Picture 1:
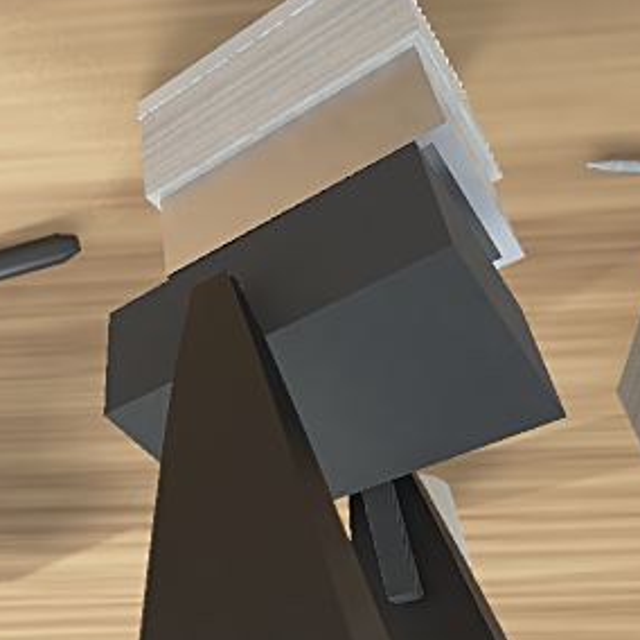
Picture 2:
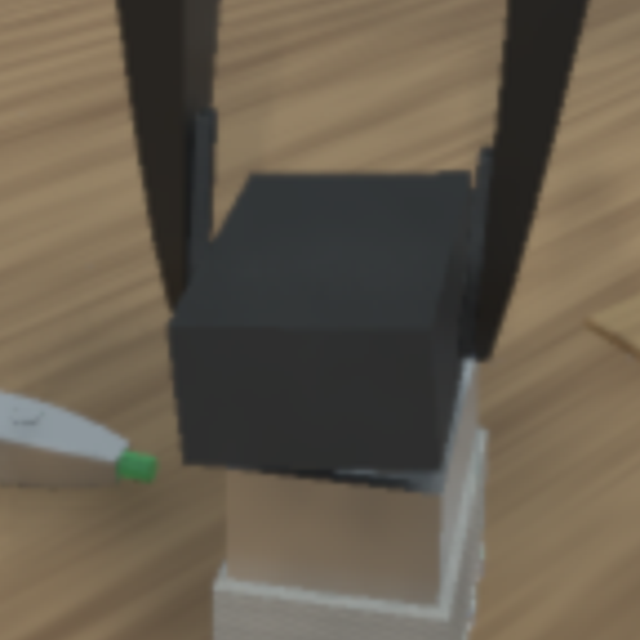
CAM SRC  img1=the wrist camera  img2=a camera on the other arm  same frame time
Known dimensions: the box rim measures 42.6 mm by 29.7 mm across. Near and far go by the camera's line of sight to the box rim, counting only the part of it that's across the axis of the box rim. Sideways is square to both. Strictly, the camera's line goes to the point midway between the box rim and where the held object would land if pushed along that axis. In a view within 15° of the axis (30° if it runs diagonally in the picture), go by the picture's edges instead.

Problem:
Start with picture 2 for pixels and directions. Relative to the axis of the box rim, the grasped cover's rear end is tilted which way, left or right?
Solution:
Left
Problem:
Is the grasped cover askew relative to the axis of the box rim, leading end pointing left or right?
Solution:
Right
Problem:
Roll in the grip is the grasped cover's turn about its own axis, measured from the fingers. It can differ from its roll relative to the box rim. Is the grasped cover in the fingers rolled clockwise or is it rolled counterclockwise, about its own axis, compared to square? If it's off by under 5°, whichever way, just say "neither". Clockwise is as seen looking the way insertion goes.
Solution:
neither
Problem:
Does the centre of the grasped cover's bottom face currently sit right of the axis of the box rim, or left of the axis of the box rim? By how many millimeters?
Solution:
2.8 mm left
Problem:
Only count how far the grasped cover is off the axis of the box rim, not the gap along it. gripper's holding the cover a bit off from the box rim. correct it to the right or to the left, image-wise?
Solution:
to the right
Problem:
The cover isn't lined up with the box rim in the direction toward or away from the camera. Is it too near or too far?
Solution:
Too near
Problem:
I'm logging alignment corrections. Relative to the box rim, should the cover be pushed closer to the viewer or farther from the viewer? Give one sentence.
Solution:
It should be pushed farther from the viewer.
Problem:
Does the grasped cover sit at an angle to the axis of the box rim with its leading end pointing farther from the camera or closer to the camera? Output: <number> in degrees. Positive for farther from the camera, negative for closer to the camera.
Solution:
-1
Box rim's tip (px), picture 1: (342, 266)
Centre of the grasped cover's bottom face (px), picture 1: (308, 309)
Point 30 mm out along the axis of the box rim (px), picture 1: (385, 432)
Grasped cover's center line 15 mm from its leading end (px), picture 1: (322, 385)
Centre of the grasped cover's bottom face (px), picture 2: (343, 374)
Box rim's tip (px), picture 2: (362, 396)
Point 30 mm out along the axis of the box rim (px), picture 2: (366, 209)
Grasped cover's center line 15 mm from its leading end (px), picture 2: (334, 278)
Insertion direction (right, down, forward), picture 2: [-0.02, 0.95, 0.30]
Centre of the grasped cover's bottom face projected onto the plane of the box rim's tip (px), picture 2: (342, 415)
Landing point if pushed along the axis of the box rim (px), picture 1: (301, 276)
